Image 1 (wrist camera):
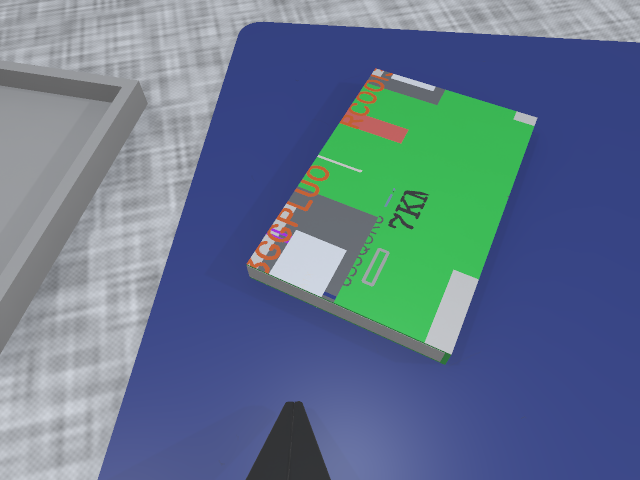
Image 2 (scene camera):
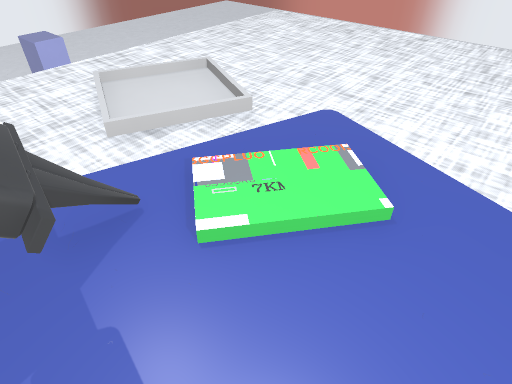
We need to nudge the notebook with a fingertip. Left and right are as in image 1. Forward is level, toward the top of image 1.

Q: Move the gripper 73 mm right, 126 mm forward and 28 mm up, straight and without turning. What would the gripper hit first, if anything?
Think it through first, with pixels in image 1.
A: Path of the gripper's tip: [294, 405] to [469, 86]
Height above the table: 7 mm to 34 mm
Nothing is in the way.
Answer: Nothing
